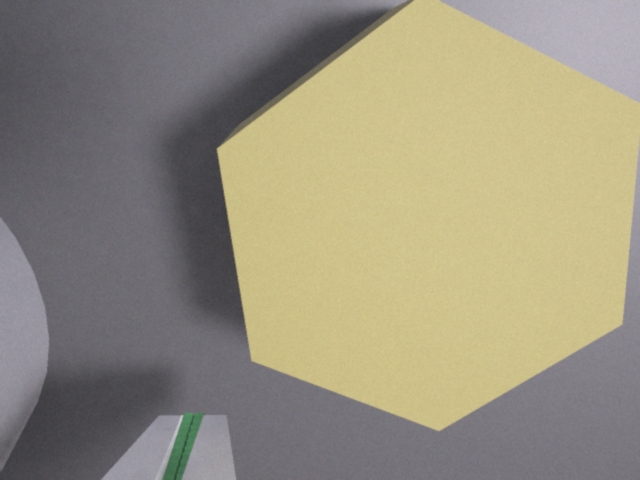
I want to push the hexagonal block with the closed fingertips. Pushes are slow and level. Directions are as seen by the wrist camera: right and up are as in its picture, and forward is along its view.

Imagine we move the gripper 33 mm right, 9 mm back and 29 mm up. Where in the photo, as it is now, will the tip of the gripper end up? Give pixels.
(366, 287)

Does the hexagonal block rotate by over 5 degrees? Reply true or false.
false
